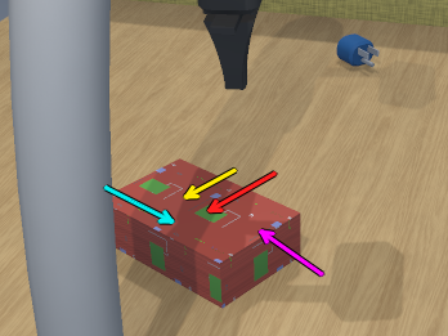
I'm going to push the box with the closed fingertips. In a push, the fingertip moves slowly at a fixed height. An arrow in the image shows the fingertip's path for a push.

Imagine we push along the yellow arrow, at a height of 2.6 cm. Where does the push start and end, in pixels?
From (234, 170) to (186, 196)

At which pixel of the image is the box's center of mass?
(199, 228)

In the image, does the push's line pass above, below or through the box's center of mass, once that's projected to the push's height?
Above it

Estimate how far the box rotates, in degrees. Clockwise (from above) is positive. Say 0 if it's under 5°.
-21
